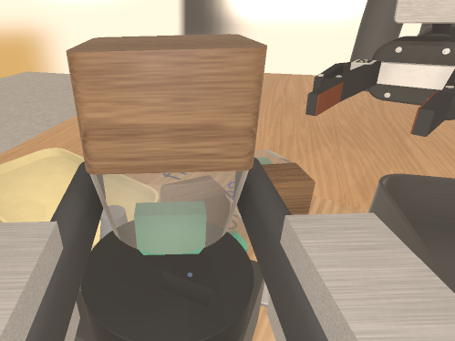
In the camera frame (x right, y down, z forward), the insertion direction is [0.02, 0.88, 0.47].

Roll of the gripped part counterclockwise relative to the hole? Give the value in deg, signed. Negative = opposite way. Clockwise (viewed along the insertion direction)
29
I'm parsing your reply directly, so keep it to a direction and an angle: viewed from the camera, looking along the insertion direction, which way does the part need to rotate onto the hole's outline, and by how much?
clockwise 29°
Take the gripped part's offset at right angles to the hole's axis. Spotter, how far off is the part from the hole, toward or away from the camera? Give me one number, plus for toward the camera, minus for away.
+1 mm
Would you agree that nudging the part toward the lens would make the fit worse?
Yes
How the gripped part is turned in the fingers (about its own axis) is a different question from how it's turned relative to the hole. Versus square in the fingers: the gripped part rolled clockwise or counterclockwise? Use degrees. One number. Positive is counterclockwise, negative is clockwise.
0
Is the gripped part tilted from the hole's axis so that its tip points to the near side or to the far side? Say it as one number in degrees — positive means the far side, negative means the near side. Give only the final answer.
0
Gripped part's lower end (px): [171, 248]
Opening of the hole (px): [182, 287]
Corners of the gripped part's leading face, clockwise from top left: [144, 243], [197, 241], [198, 253], [143, 255]
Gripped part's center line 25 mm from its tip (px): [169, 187]
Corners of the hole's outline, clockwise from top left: [160, 269], [215, 291], [207, 307], [150, 283]
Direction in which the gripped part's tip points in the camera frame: [0.02, 0.88, 0.47]
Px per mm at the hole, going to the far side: 2.1
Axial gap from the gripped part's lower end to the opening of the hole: 21 mm
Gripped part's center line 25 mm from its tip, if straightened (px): [169, 187]
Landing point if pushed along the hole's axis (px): [172, 289]
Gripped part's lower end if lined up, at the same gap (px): [182, 246]
